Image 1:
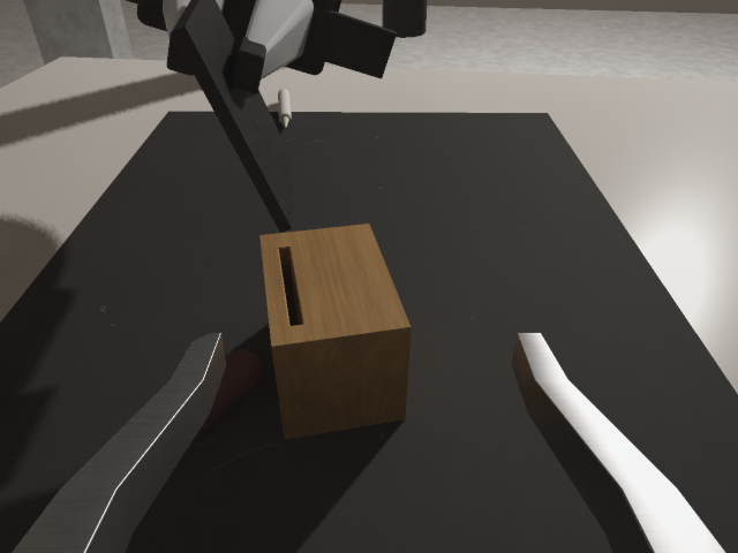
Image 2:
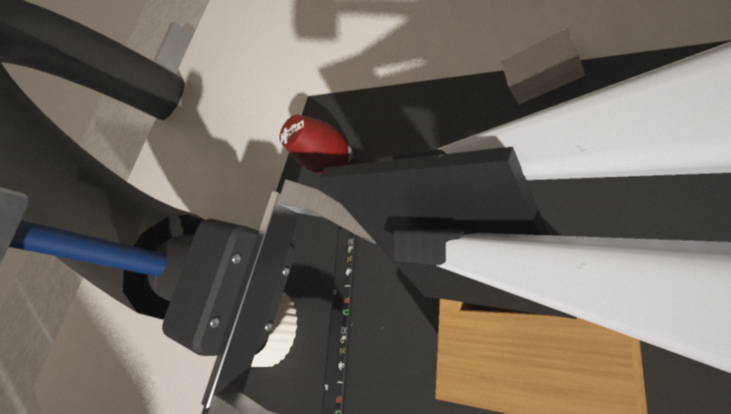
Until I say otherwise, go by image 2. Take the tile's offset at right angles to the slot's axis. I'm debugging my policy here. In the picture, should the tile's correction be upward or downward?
Upward

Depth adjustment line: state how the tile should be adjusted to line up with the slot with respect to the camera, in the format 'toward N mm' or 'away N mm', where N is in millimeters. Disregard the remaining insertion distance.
away 3.5 mm

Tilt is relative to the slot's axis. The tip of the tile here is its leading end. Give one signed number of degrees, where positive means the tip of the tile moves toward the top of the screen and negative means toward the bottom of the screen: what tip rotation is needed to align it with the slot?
19

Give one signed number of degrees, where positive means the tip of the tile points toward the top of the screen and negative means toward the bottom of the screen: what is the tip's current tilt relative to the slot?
-19

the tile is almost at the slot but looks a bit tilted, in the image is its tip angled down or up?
its tip is angled down.

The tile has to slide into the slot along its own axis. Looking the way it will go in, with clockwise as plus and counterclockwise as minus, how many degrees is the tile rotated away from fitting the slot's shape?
+6°

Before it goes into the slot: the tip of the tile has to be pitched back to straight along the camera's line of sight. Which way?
Away from the lens

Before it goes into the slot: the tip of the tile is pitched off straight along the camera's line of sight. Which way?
Toward the lens

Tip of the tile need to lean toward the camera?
No
